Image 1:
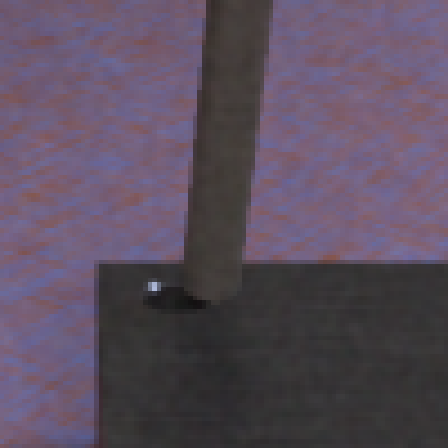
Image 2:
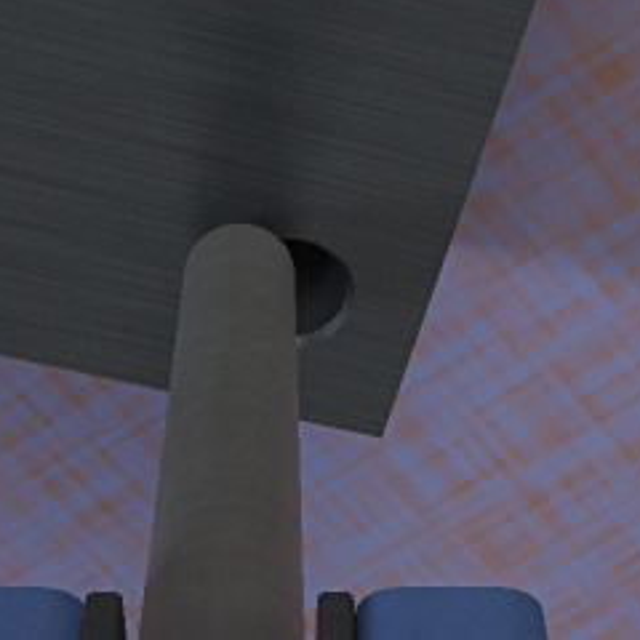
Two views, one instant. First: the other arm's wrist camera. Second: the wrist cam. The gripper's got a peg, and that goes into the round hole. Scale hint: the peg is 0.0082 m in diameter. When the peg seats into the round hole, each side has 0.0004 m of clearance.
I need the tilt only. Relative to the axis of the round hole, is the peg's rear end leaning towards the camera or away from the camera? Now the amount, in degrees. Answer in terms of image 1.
Towards, 15°

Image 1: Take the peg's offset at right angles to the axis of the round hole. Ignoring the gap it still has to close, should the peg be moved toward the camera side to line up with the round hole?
No

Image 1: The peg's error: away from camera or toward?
Toward the camera.

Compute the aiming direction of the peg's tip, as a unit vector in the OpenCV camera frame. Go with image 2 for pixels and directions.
[-0.06, -0.17, 0.98]

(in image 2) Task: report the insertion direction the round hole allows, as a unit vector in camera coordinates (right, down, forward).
[-0.03, -0.43, 0.90]

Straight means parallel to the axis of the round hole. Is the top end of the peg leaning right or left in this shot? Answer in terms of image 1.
Right.

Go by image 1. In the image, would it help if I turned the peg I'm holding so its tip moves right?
Yes

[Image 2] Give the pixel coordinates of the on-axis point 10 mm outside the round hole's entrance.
(284, 373)

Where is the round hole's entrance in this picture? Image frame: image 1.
(176, 296)

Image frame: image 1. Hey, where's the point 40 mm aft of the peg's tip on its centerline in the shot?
(236, 40)

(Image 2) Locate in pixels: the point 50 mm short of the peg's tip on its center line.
(224, 591)

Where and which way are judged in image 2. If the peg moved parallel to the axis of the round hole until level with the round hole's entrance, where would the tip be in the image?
(241, 252)

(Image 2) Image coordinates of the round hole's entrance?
(288, 293)

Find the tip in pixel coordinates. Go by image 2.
(239, 273)

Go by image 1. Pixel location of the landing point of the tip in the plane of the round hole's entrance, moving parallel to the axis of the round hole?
(209, 304)

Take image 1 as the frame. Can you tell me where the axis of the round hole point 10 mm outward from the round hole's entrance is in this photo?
(178, 229)

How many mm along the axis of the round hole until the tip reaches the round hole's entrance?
2.8 mm

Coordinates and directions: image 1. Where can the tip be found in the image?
(210, 286)

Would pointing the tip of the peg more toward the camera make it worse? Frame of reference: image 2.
No

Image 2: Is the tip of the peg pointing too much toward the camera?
No

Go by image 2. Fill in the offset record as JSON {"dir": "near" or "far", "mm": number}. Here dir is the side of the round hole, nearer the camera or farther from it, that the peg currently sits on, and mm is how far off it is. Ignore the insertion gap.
{"dir": "near", "mm": 3.5}
